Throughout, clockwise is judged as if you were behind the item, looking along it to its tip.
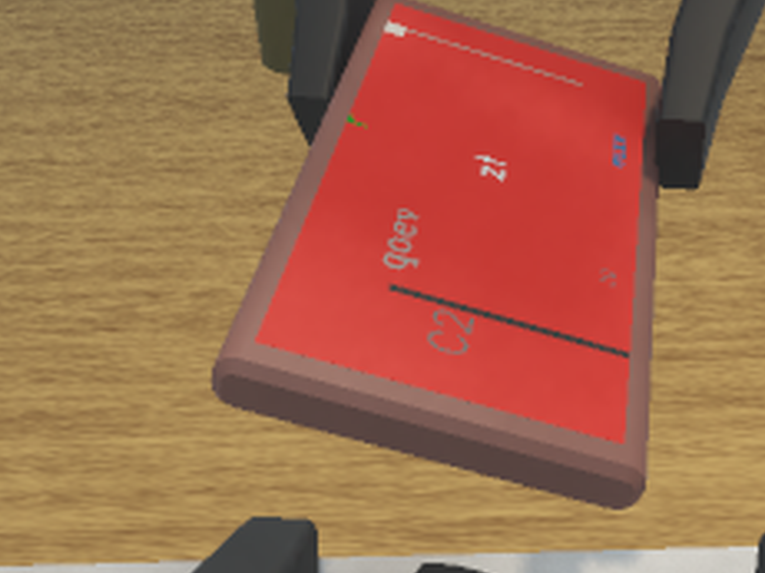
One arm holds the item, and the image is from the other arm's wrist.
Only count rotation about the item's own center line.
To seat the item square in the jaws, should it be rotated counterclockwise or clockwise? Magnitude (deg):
Clockwise, 17°
